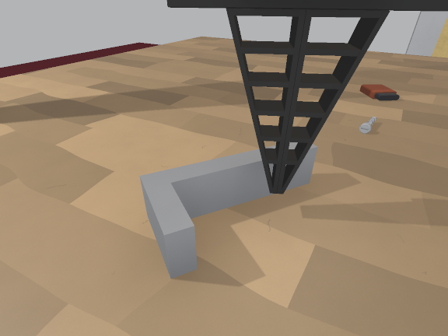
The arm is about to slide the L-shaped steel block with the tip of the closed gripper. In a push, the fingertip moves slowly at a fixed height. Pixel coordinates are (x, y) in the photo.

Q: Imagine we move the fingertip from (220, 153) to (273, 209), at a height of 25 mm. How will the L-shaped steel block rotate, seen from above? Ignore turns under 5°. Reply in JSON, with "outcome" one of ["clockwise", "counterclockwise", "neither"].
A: {"outcome": "clockwise"}
